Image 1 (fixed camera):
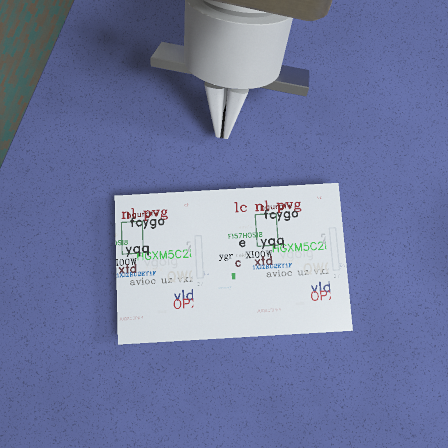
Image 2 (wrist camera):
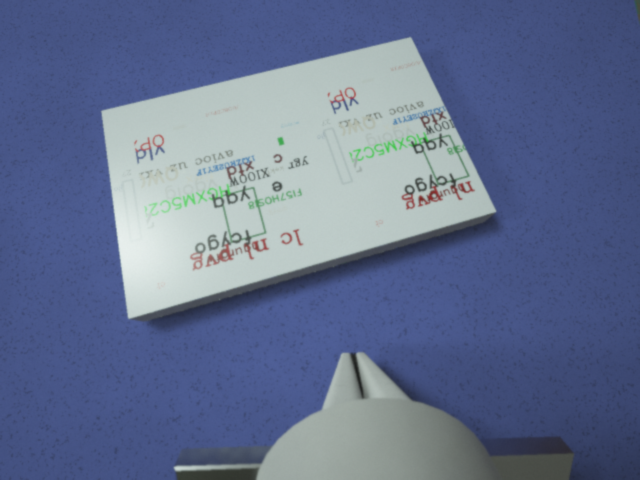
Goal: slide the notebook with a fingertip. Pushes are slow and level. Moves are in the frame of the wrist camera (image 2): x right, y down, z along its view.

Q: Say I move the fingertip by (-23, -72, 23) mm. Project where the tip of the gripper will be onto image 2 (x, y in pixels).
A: (295, 186)

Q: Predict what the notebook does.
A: It slides along with almost no turn.
